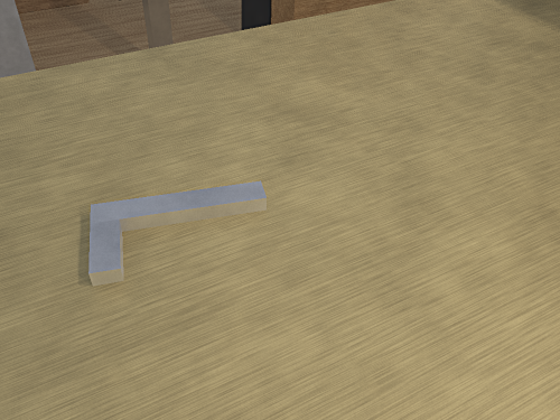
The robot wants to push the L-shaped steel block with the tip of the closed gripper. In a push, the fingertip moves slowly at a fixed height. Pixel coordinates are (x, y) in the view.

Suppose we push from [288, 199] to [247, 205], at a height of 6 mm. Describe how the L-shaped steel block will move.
It slides along with almost no turn.
